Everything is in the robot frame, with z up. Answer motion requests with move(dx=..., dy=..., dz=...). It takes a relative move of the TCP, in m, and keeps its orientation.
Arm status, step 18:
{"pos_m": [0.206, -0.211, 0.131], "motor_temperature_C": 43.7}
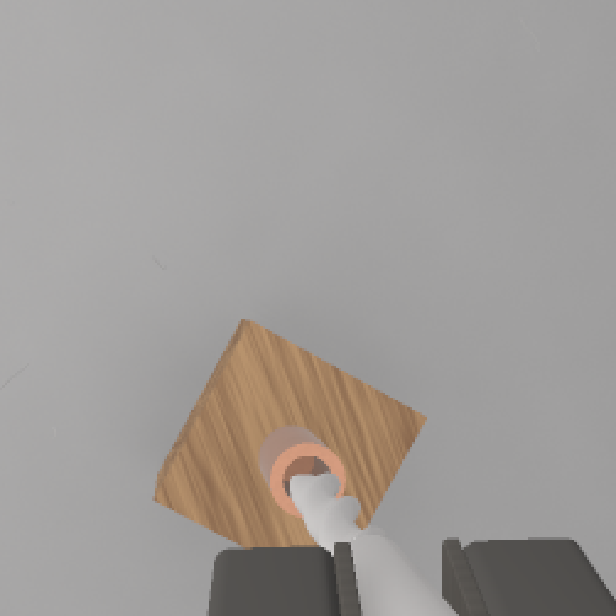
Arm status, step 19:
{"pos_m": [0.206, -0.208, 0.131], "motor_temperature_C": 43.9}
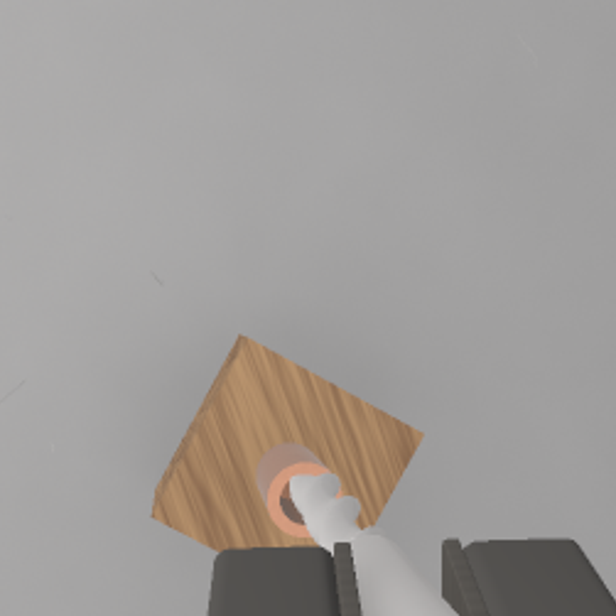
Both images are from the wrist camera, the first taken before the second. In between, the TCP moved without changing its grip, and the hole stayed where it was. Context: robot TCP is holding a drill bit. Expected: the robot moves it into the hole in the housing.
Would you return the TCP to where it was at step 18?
move(dx=0.000, dy=-0.003, dz=0.000)
